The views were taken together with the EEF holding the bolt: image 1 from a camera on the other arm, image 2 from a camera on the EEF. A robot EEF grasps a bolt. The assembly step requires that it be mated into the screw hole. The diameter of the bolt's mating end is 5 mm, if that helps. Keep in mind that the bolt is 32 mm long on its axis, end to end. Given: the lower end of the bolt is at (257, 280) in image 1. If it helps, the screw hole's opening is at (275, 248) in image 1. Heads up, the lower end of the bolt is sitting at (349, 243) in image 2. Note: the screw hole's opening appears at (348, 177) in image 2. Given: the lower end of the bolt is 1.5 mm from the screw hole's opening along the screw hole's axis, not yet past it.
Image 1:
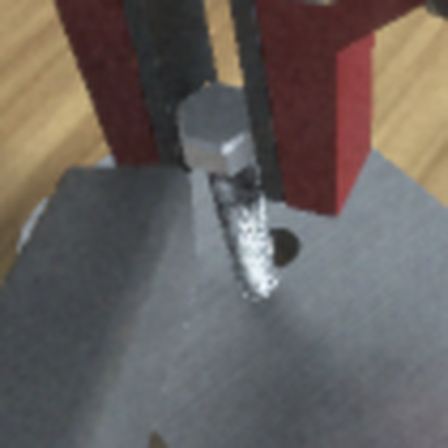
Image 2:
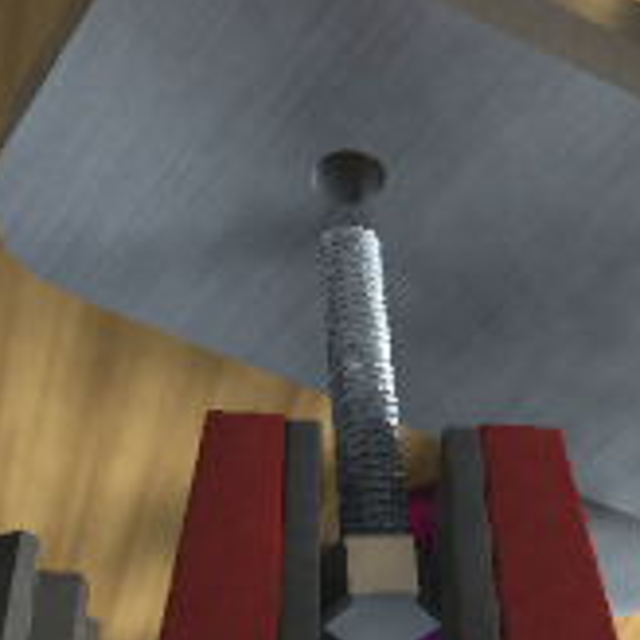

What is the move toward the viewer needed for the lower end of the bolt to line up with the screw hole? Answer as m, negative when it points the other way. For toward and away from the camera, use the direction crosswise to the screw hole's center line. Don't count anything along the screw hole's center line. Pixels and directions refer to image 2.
0.0060
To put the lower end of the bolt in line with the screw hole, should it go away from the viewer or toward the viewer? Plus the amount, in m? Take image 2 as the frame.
toward, 0.0060 m
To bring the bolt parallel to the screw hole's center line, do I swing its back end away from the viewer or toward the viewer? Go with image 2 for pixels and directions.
toward
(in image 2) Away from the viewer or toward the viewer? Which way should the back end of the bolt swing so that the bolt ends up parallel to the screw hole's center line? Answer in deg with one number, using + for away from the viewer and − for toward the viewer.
-6
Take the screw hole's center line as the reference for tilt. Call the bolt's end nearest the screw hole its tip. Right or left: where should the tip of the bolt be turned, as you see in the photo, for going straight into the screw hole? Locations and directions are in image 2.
right
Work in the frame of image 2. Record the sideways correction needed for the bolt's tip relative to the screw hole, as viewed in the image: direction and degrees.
Right, 2°
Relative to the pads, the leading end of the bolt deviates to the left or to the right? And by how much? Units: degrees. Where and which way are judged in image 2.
left, 4 degrees
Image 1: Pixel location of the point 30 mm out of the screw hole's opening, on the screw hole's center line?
(241, 65)
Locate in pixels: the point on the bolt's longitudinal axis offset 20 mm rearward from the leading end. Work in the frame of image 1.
(233, 181)
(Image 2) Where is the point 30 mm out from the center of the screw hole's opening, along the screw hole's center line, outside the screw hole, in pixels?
(360, 503)
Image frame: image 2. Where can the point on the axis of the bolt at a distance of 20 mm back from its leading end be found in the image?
(368, 464)
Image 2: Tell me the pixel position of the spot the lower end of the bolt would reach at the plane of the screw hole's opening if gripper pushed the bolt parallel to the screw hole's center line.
(349, 229)
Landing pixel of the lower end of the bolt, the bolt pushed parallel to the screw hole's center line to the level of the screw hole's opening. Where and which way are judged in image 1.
(258, 288)
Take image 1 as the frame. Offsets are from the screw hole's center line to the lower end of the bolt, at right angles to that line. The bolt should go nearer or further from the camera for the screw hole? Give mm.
Further, 5.3 mm.
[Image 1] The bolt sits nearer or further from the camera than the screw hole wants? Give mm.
Nearer, 5.3 mm.
